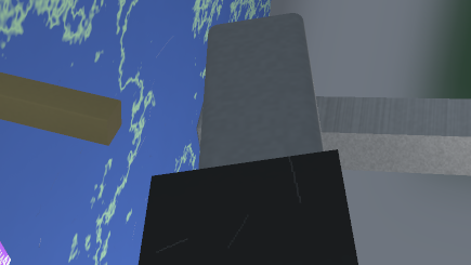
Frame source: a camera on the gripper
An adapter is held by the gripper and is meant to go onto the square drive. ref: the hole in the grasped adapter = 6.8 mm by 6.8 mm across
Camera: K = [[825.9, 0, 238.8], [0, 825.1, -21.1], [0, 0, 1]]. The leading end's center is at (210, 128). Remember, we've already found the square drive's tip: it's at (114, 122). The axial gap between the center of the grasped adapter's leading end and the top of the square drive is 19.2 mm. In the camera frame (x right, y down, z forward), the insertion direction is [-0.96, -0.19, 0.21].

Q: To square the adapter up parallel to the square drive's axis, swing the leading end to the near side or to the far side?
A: Near side

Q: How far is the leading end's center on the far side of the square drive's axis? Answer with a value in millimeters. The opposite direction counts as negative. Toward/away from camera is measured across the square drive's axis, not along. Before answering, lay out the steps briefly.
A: Leading end at (210, 128), square drive at (114, 122)
Gap along the axis ≈ 19.2 mm
Pushed straight on, it lands at (107, 104)
Its miss has a component of 11.8 px to the near side
Scale that way ≈ 1.76 px/mm
Offset = 11.8 / 1.76 = 6.7 mm
Final answer: -6.7

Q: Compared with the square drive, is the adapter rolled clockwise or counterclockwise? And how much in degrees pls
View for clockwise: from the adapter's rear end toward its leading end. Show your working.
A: Across its leading end, its midline runs from (202, 160) to (217, 98)
Matched to the square drive, that would run from (198, 152) to (220, 106)
So it's rolled about 20° counterclockwise
Final answer: 20° counterclockwise

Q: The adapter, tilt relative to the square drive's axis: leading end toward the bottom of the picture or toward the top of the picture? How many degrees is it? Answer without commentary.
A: 10° down

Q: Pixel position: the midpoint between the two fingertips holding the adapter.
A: (273, 117)

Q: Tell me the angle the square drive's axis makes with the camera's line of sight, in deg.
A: 72

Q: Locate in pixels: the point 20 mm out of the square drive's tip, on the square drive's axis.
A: (217, 147)

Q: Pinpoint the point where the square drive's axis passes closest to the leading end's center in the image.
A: (213, 146)
